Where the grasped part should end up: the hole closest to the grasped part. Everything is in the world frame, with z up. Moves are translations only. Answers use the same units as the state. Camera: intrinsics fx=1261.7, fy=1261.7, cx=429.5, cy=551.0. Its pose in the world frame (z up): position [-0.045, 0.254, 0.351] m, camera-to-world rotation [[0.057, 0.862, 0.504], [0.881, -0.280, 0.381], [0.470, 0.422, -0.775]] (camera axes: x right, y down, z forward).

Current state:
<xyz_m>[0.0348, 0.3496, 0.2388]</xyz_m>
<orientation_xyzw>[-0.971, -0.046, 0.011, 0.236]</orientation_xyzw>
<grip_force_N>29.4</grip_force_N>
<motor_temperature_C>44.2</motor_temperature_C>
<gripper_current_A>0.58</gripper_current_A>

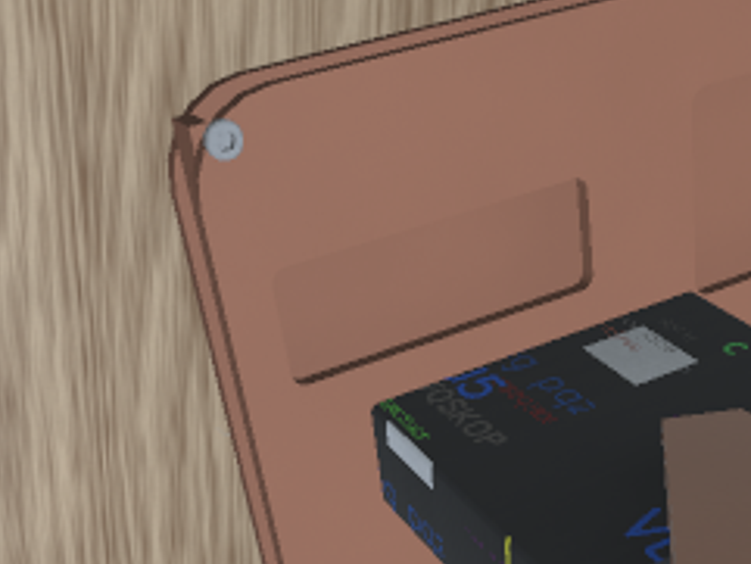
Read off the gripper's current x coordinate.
0.0348 m

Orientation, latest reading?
[-0.971, -0.046, 0.011, 0.236]

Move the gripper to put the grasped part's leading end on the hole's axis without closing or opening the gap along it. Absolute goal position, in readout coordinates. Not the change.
[0.0254, 0.3502, 0.2388]
